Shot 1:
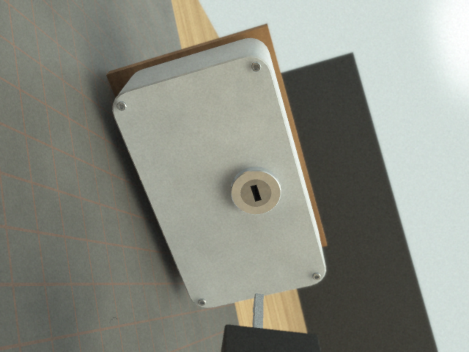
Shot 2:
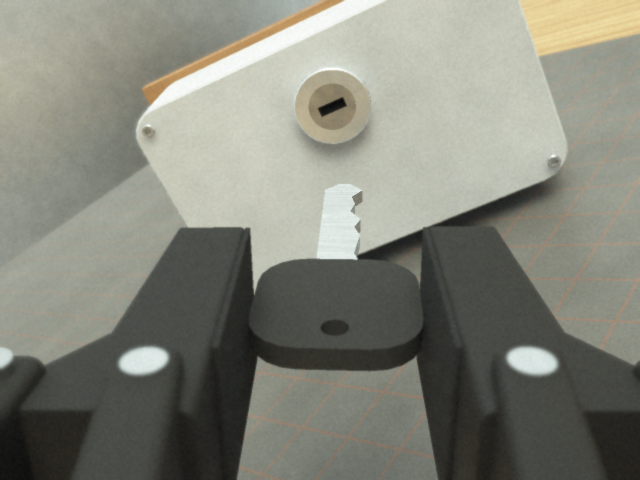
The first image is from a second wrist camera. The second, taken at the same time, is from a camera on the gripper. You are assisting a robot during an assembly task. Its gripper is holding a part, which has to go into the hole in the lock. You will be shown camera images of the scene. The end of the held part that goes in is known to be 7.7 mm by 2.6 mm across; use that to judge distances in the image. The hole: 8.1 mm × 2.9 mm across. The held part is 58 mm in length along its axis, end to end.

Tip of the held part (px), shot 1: (258, 297)
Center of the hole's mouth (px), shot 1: (255, 193)
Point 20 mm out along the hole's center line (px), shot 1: (256, 215)
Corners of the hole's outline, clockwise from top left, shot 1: (250, 186), (256, 184), (261, 200), (255, 201)
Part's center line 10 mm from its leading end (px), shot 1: (257, 317)
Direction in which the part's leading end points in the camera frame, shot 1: [0.06, -0.40, 0.91]
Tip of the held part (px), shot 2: (344, 190)
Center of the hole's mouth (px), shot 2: (332, 107)
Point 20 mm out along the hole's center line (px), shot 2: (331, 126)
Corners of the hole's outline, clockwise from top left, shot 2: (317, 108), (342, 96), (347, 105), (321, 117)
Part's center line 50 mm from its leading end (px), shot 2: (335, 327)
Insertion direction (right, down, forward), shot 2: [0.03, -0.43, 0.90]
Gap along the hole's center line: 68.2 mm
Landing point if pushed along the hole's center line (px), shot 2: (344, 103)
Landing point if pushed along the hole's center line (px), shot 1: (256, 200)

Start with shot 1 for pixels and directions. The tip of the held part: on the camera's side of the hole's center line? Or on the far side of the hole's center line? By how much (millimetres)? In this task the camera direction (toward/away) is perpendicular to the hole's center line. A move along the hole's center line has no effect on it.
Far side, 3.6 mm

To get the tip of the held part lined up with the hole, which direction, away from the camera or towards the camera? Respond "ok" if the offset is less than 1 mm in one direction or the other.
Towards

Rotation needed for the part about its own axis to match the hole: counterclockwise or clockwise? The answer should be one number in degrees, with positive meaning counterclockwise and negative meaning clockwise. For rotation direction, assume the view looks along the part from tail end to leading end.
24.2

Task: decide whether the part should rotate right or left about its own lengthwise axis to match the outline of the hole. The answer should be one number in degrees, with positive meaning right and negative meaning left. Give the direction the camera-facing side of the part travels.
-24.2

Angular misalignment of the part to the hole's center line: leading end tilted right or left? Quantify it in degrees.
Right, 1.7 degrees

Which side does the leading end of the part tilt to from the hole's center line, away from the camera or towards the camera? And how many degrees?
Away, 1.9 degrees

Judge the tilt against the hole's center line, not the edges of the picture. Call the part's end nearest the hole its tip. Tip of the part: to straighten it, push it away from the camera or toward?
Toward
